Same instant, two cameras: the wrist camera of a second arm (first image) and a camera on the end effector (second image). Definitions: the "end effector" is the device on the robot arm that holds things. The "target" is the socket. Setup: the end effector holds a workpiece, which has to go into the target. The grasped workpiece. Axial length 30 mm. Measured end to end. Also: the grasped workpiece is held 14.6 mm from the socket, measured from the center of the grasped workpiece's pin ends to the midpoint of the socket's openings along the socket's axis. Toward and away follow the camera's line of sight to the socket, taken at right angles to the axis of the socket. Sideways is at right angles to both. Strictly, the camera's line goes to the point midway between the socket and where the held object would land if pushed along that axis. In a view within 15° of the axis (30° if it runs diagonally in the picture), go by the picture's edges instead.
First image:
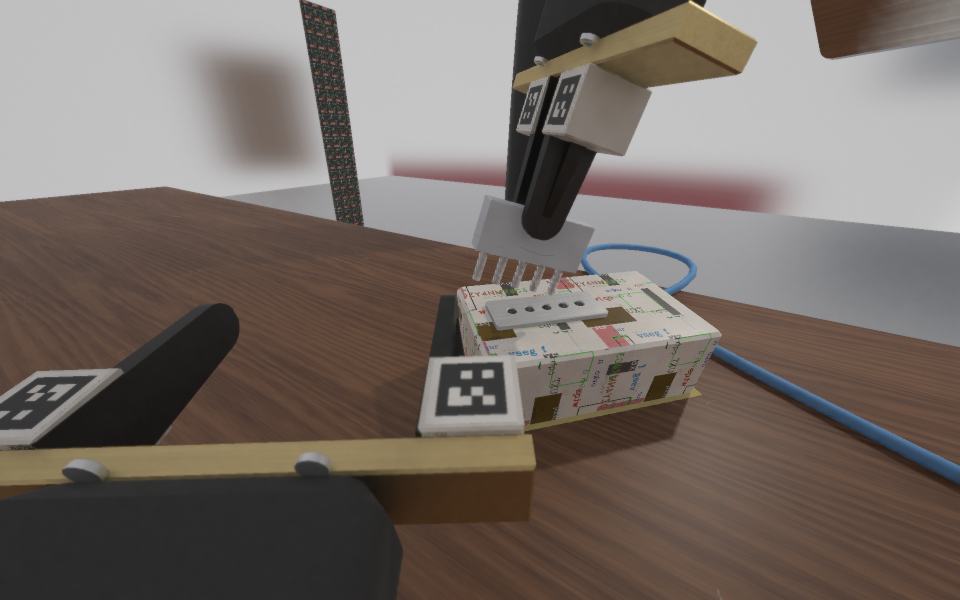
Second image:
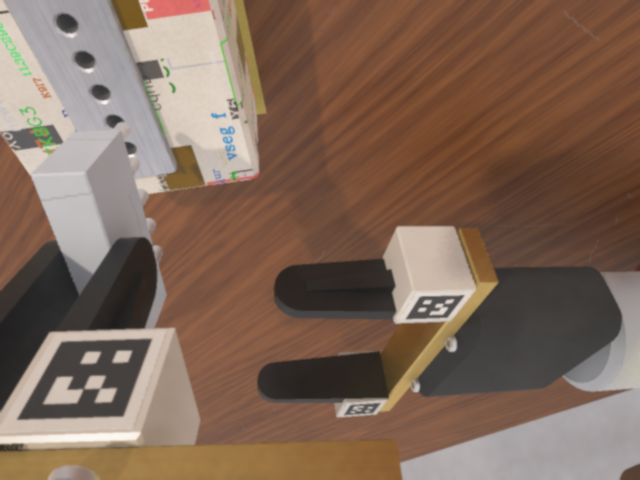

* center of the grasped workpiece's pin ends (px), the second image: (141, 194)
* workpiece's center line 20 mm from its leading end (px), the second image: (112, 243)
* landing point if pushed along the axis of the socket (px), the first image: (510, 317)
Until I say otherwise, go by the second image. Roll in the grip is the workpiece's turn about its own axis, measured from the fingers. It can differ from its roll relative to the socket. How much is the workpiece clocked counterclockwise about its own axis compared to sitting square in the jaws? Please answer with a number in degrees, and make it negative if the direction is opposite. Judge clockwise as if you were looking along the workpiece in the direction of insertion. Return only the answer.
0
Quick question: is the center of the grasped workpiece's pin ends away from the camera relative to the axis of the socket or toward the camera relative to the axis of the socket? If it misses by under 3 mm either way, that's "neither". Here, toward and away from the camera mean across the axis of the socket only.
away
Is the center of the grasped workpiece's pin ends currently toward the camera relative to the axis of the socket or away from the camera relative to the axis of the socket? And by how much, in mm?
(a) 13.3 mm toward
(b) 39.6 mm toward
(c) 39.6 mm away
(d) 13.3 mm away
d
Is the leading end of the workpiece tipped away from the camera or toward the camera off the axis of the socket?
away
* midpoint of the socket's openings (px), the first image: (546, 306)
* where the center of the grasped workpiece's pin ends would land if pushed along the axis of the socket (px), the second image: (148, 154)
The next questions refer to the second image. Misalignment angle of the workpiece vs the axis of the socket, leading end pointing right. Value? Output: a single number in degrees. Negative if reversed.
12
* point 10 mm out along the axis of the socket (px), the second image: (92, 120)
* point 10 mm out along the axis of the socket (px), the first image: (550, 287)
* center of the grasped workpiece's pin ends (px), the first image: (514, 286)
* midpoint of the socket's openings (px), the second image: (100, 94)
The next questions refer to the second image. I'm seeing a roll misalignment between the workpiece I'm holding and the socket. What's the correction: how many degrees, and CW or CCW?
4° CCW
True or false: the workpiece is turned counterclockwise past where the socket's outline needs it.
False
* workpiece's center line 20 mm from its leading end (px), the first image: (531, 238)
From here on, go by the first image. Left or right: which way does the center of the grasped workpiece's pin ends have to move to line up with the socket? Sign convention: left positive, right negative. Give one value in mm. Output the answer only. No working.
-14.3
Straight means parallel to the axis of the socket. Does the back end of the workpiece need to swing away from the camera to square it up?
No
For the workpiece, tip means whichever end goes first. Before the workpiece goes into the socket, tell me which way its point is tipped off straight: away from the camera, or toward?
Toward
